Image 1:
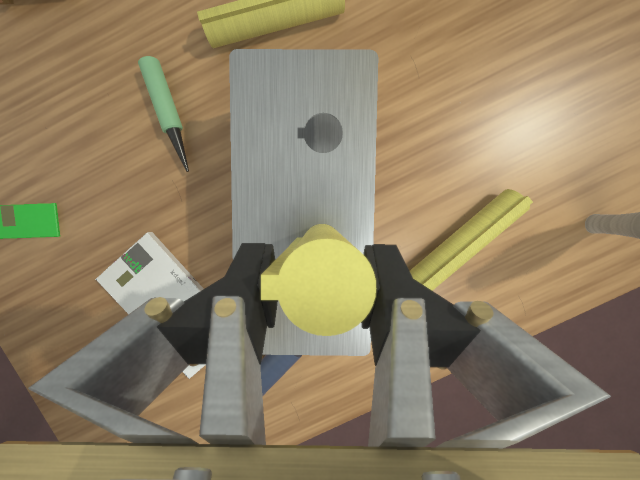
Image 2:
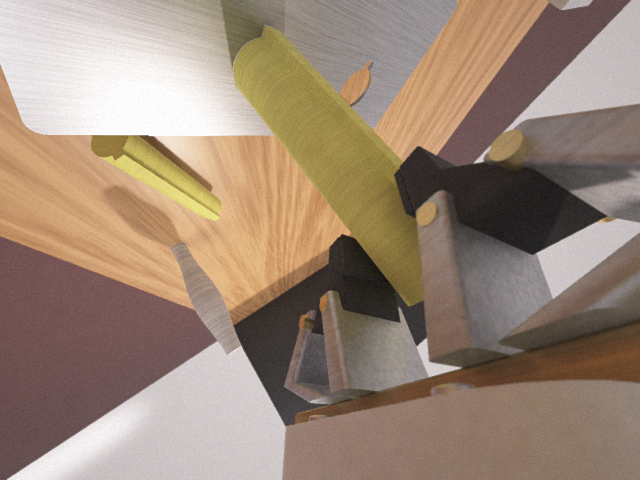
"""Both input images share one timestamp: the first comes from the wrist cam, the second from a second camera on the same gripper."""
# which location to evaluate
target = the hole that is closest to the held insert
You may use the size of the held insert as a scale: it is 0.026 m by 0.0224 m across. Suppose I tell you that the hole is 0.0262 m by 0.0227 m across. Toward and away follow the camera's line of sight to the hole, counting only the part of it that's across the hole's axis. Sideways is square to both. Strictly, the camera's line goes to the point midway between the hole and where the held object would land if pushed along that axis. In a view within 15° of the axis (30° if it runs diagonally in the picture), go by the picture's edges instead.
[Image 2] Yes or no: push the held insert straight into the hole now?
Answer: Yes. It's lined up and straight, so guide it straight in.
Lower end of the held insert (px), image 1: (321, 242)
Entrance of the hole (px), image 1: (322, 242)
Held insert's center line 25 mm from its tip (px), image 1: (322, 247)
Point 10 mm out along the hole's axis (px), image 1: (322, 244)
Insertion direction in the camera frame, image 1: [0.01, -0.09, 1.00]
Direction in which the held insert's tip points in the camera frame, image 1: [0.01, -0.08, 1.00]
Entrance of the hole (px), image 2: (259, 69)
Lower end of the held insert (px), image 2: (259, 70)
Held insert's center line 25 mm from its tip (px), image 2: (294, 110)
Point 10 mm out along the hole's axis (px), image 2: (272, 85)
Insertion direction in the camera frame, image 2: [-0.57, -0.78, 0.27]
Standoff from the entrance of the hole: 0.2 mm
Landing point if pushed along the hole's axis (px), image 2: (259, 69)
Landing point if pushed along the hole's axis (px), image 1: (321, 242)
